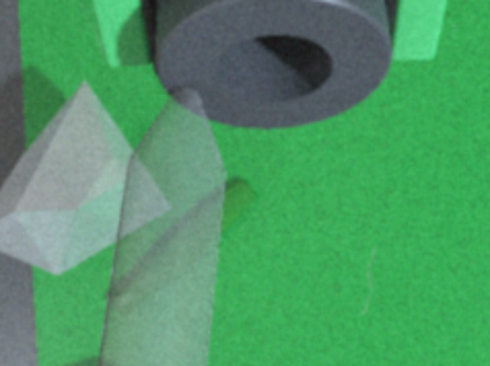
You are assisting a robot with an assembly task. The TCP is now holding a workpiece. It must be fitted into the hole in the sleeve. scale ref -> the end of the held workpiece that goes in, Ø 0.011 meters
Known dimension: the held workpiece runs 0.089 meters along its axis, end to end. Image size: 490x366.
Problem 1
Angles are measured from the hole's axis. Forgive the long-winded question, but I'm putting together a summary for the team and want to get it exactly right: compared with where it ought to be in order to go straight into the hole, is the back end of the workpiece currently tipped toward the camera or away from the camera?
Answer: Away

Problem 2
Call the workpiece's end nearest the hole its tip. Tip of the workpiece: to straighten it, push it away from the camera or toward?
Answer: Away

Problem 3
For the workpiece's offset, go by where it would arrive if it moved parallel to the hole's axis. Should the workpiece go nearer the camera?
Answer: Yes

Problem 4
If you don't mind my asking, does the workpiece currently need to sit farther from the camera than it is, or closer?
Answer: closer

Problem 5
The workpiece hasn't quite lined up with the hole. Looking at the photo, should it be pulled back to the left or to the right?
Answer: It should be pulled back to the right.

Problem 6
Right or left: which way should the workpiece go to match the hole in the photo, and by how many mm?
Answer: Right, 10.3 mm

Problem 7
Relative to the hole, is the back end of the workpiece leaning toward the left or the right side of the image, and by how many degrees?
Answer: Toward the left side, 7 degrees

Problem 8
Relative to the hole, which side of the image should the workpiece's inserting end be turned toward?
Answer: Left
